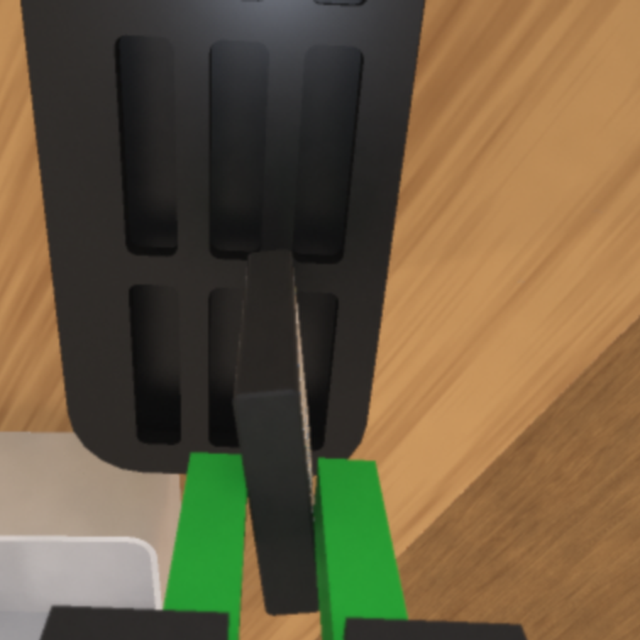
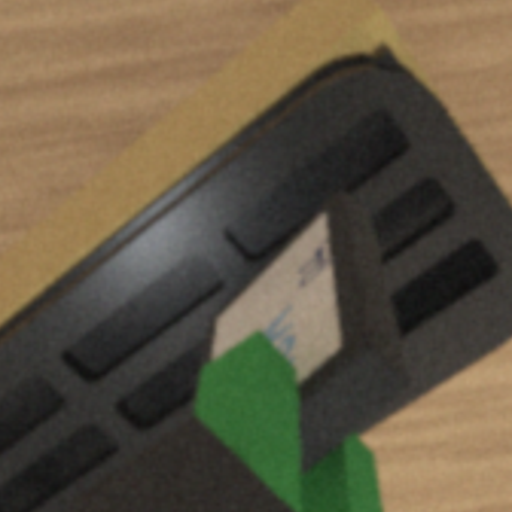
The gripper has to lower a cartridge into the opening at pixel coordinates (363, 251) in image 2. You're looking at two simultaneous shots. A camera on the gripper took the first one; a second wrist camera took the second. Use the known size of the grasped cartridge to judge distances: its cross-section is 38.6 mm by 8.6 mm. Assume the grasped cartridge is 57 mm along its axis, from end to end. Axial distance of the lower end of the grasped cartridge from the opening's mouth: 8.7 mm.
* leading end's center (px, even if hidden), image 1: (279,341)
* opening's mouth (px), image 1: (232,373)
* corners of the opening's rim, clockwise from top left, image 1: (208,287), (259,289), (252,448), (208,446)
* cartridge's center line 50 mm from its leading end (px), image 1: (280,483)
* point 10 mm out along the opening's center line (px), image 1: (229,396)
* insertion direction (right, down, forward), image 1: [0.01, -0.53, 0.85]
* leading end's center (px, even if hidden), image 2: (286,270)
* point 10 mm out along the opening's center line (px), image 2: (369,270)
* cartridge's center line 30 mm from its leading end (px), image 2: (286,348)
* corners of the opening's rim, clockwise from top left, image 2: (270,289), (431,171), (460,211), (301,323)
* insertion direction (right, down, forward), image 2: [-0.02, -0.47, 0.88]
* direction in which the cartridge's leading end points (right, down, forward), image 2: [0.01, -0.49, 0.87]
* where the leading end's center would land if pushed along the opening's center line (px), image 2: (285,253)
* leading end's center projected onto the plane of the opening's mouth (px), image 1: (279,322)
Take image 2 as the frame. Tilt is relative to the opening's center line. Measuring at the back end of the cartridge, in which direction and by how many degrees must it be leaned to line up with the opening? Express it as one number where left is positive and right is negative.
-2°
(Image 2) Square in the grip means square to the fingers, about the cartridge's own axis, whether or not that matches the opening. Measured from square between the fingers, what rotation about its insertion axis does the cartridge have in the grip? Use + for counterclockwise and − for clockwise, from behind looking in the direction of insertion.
9°
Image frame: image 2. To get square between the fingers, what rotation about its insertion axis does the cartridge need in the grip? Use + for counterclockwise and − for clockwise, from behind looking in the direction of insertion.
-9°
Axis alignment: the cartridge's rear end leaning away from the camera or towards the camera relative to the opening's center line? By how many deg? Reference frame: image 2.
away, 1 degree
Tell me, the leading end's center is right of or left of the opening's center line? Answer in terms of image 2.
left
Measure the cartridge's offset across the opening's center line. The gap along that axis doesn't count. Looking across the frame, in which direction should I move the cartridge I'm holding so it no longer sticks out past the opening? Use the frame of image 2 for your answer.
To the right.
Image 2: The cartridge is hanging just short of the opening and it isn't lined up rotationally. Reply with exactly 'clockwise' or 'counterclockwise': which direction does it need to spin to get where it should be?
clockwise
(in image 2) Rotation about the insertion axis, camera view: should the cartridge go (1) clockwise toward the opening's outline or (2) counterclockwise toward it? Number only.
1
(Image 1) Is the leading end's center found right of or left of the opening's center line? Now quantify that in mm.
right, 9.8 mm
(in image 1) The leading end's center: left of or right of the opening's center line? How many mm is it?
right, 9.8 mm
